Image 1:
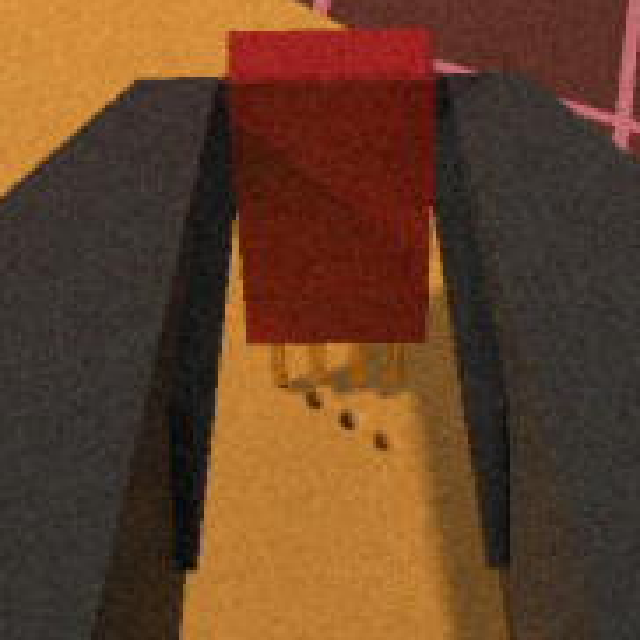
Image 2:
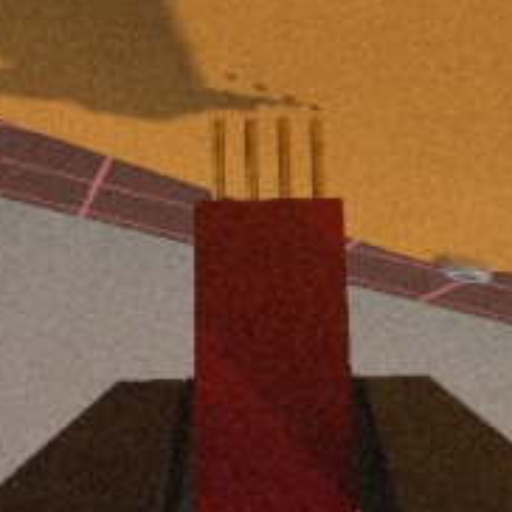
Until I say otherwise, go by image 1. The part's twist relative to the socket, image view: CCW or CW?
CCW
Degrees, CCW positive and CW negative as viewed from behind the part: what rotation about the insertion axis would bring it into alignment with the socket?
-29°
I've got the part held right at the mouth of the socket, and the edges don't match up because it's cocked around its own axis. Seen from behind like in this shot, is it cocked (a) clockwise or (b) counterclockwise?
b
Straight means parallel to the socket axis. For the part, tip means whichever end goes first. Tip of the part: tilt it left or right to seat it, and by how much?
Left by 10°
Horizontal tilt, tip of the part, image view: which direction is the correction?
Left
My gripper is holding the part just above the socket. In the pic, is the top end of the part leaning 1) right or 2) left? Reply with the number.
2
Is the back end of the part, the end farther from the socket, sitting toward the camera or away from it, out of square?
Toward the camera
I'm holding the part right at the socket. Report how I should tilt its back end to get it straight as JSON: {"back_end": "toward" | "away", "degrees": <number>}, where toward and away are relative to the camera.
{"back_end": "away", "degrees": 8}
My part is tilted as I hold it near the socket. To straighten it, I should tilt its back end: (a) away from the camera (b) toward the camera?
a
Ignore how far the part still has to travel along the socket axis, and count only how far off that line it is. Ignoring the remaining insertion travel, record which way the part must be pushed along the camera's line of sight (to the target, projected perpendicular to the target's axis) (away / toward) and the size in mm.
Toward, 1 mm
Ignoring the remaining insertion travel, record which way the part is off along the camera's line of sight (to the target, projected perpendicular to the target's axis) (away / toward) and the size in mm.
Away, 1 mm
